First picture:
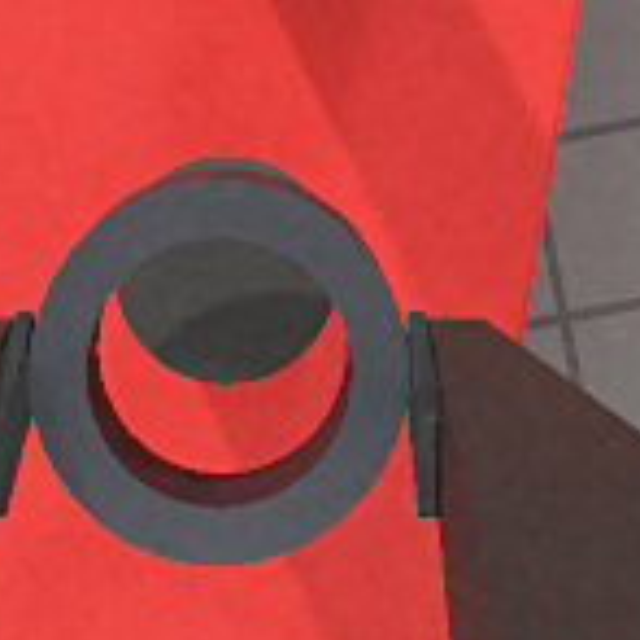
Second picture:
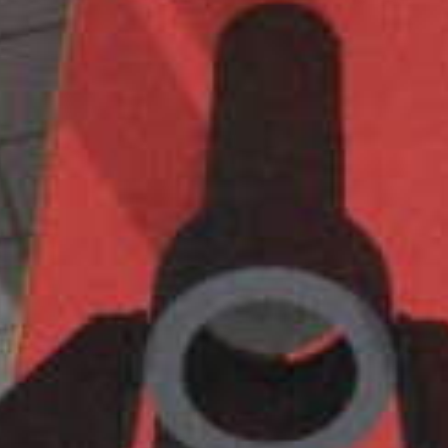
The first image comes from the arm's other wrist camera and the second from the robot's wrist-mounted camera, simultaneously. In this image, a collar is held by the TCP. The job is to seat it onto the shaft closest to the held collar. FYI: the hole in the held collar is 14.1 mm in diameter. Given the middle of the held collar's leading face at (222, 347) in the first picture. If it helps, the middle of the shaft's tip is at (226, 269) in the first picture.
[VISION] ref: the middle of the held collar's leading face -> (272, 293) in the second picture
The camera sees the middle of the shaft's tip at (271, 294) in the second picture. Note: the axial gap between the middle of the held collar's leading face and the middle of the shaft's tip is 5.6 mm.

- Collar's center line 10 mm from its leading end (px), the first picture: (219, 368)
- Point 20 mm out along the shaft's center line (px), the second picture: (266, 441)
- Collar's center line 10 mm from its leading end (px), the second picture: (269, 361)
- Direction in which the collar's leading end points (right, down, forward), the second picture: [0.05, -0.55, 0.84]
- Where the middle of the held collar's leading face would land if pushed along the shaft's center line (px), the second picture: (273, 256)
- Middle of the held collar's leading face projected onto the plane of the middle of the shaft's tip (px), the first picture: (224, 341)
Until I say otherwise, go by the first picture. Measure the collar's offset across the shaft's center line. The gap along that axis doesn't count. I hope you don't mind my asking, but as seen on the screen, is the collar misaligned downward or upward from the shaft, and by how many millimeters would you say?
Downward, 4.2 mm
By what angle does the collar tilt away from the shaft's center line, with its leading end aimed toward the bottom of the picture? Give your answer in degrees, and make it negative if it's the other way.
-3.2
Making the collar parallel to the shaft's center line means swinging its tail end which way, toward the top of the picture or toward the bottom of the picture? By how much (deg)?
3.2° up
